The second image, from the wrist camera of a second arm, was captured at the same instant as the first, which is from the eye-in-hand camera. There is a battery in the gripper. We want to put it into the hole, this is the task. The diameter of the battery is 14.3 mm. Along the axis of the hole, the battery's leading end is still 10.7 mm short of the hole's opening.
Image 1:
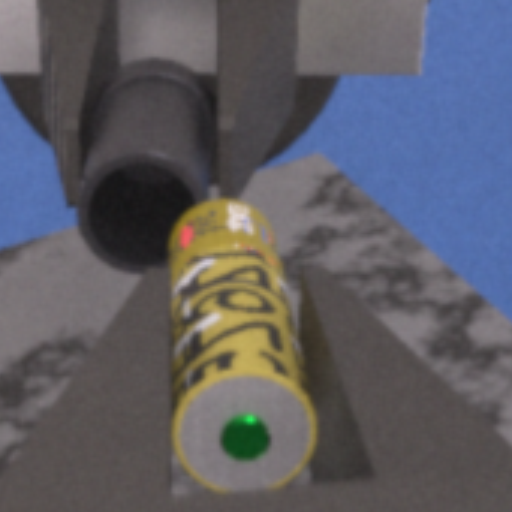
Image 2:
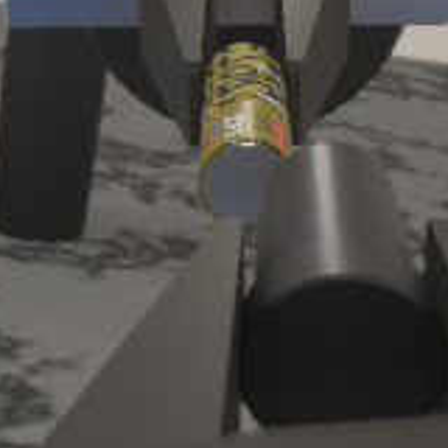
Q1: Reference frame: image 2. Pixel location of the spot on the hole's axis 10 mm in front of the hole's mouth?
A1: (325,183)
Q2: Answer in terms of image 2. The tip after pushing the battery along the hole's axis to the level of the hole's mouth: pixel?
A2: (245,212)
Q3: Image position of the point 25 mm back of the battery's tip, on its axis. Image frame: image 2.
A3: (245,127)
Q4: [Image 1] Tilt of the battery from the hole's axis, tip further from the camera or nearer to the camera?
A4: further
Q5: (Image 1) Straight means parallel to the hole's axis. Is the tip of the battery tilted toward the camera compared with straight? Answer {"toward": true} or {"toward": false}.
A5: {"toward": false}
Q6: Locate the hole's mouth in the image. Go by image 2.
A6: (327,208)
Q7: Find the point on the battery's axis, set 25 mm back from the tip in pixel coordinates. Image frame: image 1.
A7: (232,327)
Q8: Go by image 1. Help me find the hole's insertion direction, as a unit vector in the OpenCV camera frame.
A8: [0.02, -0.43, 0.90]
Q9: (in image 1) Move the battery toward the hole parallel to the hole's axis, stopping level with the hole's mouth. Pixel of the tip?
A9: (222,219)
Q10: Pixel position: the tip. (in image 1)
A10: (222,248)
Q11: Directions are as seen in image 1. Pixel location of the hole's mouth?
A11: (142,215)
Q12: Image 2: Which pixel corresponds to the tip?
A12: (247,185)
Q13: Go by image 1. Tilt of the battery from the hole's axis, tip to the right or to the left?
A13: left
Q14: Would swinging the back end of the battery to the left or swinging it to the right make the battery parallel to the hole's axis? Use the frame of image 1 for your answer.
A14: left
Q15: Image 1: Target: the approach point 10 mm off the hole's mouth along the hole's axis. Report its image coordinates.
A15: (138,242)
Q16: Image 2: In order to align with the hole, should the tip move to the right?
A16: yes
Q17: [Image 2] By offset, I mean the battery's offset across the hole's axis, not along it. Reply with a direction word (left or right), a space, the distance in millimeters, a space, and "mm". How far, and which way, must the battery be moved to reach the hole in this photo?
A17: right 11 mm
